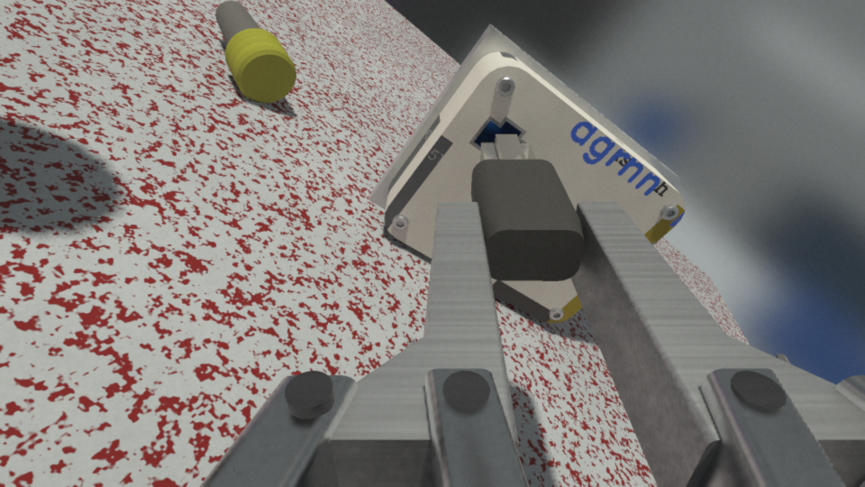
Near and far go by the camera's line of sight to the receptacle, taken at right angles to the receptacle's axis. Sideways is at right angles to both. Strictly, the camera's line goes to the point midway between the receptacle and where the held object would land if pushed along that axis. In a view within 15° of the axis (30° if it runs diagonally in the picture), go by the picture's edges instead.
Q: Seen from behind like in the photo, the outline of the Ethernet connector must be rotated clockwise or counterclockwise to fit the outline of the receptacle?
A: clockwise
